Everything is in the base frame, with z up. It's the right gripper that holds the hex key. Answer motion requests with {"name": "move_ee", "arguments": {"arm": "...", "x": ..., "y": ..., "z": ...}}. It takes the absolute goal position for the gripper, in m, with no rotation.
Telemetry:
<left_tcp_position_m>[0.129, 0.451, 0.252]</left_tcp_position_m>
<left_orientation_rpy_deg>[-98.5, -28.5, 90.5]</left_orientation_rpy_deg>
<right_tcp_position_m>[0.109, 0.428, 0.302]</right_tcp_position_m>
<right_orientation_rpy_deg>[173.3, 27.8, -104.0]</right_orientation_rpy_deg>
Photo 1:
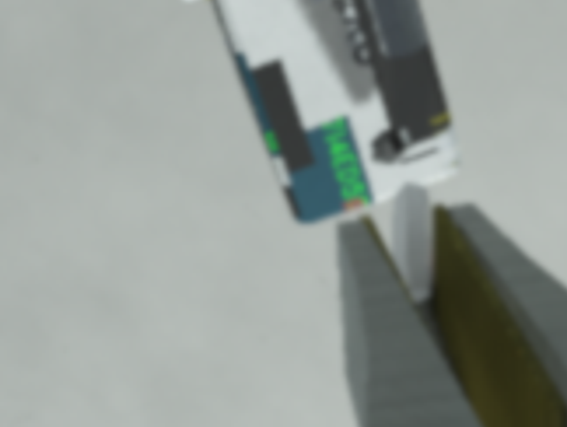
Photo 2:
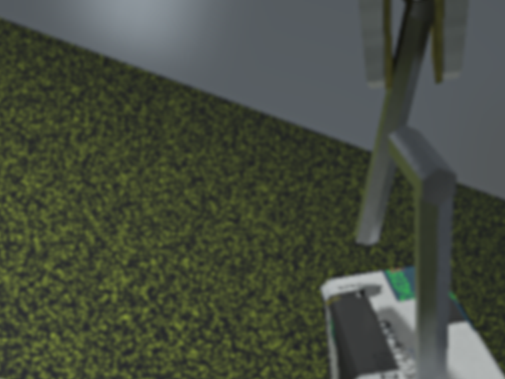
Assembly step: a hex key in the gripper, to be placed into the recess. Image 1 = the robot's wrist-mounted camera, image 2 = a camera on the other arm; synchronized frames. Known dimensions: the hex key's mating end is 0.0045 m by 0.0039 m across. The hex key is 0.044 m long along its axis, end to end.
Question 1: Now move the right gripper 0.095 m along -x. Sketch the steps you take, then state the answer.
Now at [0.109, 0.428, 0.302]
Move by [-0.095, 0.000, 0.000]
x: 0.109 - 0.095 = 0.014
y: 0.428 + 0.000 = 0.428
z: 0.302 + 0.000 = 0.302
Final answer: {"name": "move_ee", "arguments": {"arm": "right", "x": 0.014, "y": 0.428, "z": 0.302}}

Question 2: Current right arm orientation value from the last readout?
[173.3, 27.8, -104.0]
